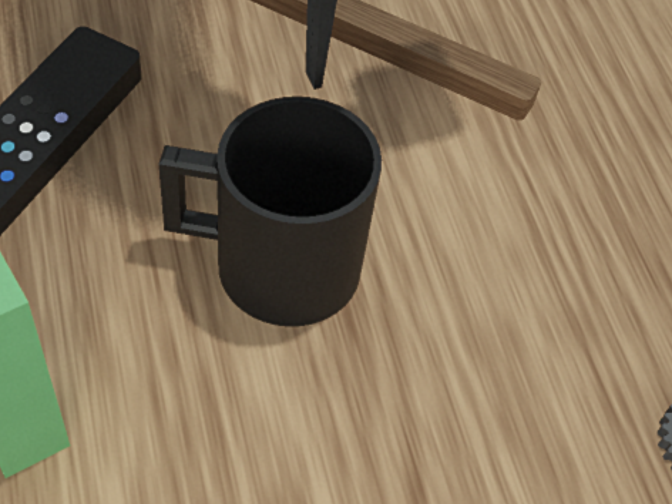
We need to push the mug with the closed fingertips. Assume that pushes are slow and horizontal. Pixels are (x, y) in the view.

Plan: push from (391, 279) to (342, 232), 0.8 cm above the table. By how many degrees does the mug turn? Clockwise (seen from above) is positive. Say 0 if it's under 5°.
-25
